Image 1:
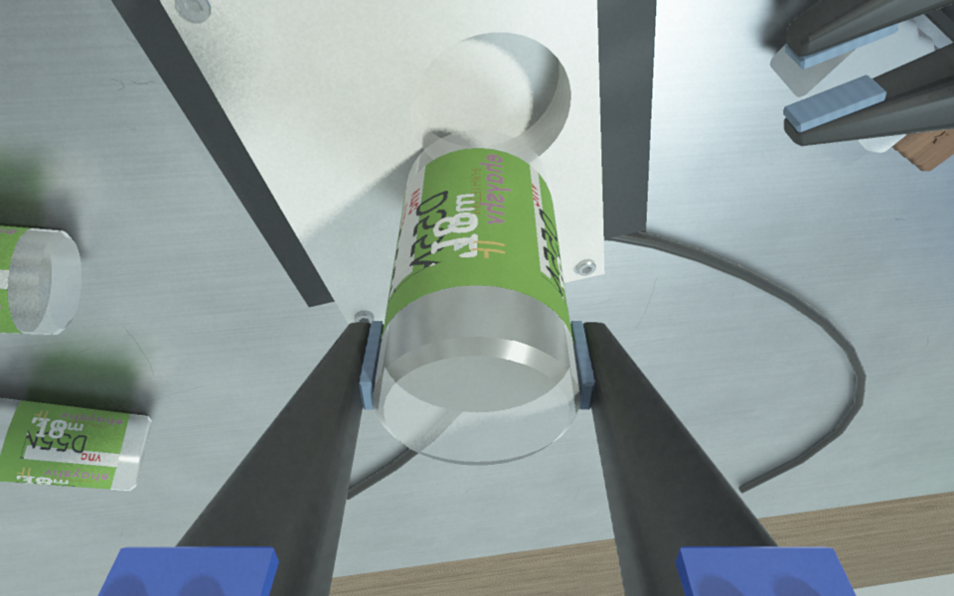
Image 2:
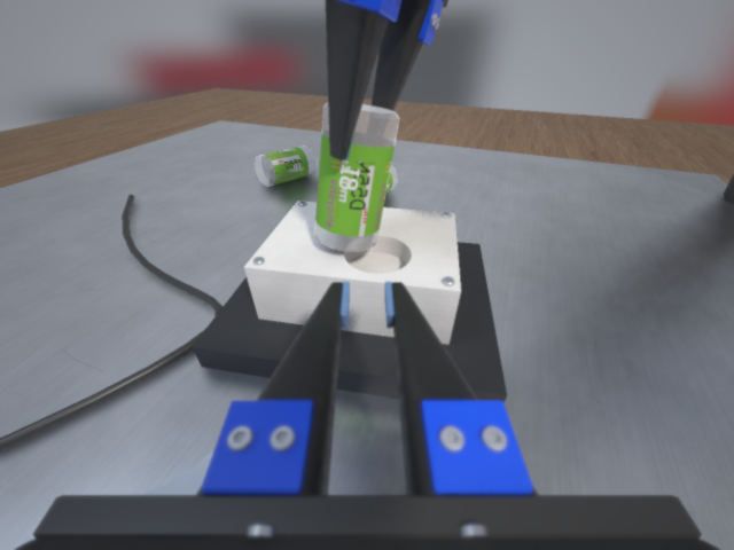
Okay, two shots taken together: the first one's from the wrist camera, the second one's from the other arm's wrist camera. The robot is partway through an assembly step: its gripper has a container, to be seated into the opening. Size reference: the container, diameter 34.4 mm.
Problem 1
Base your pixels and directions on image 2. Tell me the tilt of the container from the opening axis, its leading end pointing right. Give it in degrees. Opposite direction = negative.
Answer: -9
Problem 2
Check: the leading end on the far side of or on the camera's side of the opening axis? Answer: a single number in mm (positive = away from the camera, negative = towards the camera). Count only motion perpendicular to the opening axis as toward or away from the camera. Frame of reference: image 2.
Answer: +10.4
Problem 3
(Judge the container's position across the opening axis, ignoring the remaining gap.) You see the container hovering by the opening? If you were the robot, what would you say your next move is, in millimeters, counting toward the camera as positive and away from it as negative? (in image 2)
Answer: +10.4 mm
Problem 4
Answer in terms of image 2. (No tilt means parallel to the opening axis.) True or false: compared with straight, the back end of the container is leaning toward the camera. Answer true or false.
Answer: false
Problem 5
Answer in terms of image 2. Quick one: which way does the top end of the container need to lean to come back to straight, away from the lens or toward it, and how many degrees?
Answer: Toward the lens, 6°
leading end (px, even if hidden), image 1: (478, 190)
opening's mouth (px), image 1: (491, 111)
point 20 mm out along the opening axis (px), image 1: (507, 167)
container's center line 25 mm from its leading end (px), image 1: (477, 257)
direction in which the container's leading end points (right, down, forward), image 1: [0.01, -0.69, 0.72]
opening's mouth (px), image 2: (377, 253)
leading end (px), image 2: (345, 238)
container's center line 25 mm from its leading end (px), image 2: (351, 194)
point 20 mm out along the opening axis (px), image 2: (378, 219)
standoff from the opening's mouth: 2.8 mm
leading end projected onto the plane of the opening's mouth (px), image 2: (346, 243)
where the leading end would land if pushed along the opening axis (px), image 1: (476, 182)
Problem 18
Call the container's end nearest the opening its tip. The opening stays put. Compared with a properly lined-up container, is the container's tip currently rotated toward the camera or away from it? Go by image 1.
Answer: The tip is rotated 8° away from the camera.
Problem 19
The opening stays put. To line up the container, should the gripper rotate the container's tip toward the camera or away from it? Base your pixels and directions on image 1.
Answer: Rotate the tip 8° toward the camera.
